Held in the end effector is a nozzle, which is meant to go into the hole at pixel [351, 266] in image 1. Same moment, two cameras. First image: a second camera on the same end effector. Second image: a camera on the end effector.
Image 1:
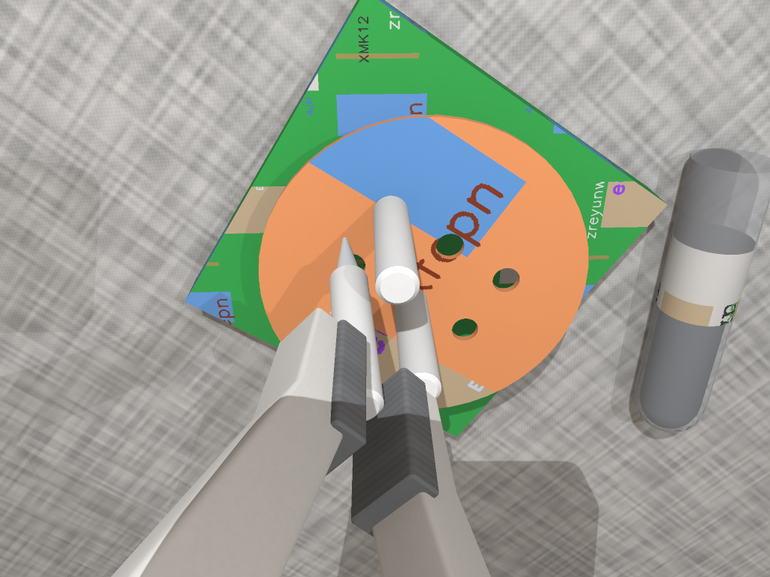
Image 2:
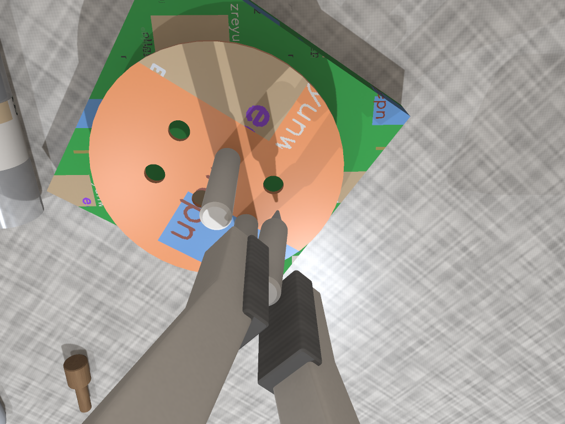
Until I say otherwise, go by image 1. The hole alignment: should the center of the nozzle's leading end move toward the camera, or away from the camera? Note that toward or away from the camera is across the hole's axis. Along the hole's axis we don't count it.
away

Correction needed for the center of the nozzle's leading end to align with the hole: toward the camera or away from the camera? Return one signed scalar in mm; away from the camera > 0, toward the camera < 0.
9.5

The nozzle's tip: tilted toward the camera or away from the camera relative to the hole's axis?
toward

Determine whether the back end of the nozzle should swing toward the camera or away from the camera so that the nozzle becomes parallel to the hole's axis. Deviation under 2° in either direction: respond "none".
toward

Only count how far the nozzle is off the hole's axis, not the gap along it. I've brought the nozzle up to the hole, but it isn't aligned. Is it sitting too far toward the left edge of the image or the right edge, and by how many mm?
The left edge, 2.2 mm

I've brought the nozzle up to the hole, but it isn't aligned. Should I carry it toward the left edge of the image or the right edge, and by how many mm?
The right edge, 2.2 mm

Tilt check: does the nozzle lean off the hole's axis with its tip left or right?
left

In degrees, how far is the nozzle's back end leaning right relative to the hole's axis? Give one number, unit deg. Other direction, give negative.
5
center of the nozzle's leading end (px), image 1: [344, 239]
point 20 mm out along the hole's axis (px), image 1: [350, 303]
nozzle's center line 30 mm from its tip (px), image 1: [351, 311]
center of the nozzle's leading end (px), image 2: [277, 211]
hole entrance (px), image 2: [273, 185]
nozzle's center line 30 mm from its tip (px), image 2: [271, 245]
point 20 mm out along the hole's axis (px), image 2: [273, 211]
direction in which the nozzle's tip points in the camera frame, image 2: [0.05, -0.35, 0.93]
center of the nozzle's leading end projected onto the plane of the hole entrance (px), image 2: [277, 207]
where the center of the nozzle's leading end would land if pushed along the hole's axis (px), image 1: [345, 234]
